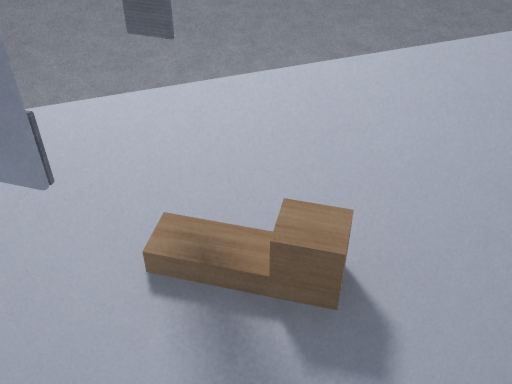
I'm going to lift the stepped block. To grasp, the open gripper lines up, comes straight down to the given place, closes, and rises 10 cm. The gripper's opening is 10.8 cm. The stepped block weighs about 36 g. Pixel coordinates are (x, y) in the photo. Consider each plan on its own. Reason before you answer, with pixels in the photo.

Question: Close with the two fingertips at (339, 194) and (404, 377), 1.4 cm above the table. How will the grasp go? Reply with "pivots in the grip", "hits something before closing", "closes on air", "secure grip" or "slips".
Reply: Way in: clear.
The fingers overlap it by 2.4 cm from their tips.
They meet a corner or a slope.
That's too steep for friction to hold.
Answer: slips

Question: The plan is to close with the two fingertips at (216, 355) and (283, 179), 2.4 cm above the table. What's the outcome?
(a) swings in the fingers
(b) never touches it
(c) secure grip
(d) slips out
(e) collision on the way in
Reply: Way in: clear.
The fingers overlap it by 1.4 cm from their tips.
Width at the pads: 2.8 cm
Once gripped, the pads press on it head-on.
Weight: about 36 g
Center of mass: (268, 253), 0.5 cm horizontally from the middle of where it's gripped
The pads can hold that.
Answer: c

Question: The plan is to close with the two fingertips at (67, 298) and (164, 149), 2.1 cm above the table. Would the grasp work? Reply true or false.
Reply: Way in: clear.
Between the pads: nothing. They close 6.6 cm to the side of it.
Answer: false
